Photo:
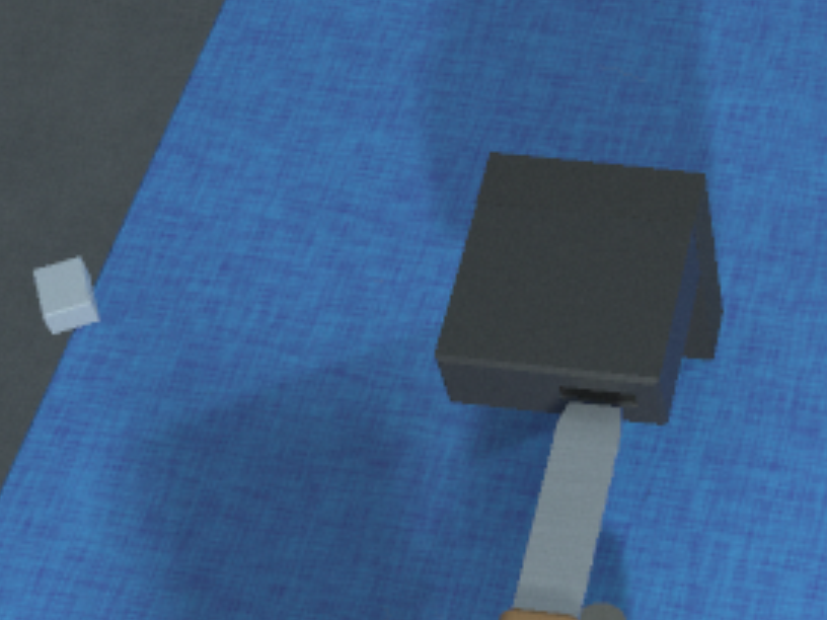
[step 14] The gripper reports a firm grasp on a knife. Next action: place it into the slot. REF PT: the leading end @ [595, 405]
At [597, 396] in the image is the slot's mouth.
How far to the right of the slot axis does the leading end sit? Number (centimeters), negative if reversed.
0.00

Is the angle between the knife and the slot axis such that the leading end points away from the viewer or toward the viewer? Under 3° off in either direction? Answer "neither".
neither

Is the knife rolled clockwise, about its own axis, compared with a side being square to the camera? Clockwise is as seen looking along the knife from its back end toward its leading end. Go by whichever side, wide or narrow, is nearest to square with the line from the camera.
no

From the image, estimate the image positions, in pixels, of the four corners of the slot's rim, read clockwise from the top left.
[558, 387], [633, 395], [636, 405], [560, 397]

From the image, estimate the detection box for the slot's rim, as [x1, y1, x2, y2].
[558, 387, 636, 405]

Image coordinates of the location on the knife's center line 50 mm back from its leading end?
[558, 559]

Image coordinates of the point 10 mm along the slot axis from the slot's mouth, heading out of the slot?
[590, 426]

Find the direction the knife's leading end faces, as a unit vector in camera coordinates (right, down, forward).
[0.14, -0.85, 0.51]

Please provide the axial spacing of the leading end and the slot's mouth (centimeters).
0.31 cm

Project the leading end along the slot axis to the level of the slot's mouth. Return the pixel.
[597, 396]

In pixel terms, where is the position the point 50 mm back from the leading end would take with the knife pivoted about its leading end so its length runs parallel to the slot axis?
[558, 559]
